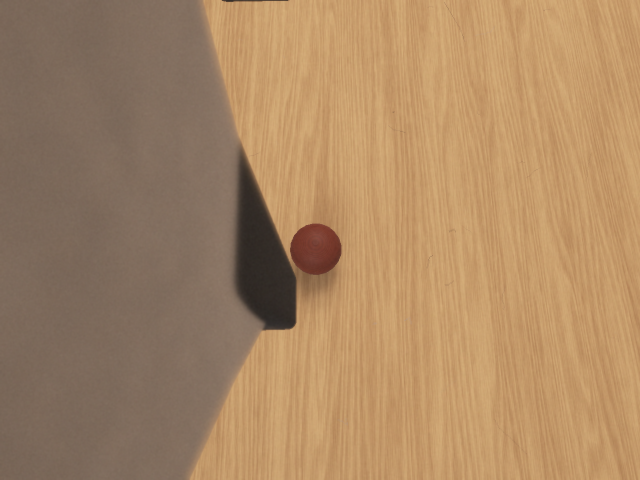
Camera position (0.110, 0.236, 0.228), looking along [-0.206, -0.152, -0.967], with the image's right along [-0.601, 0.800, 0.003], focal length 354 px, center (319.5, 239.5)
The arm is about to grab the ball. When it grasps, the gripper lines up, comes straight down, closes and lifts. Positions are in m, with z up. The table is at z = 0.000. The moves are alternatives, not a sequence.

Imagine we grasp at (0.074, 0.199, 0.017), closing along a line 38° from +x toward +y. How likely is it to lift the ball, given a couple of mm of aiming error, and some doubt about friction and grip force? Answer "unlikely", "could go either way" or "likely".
likely

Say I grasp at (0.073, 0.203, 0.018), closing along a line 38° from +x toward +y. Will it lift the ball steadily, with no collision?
Yes
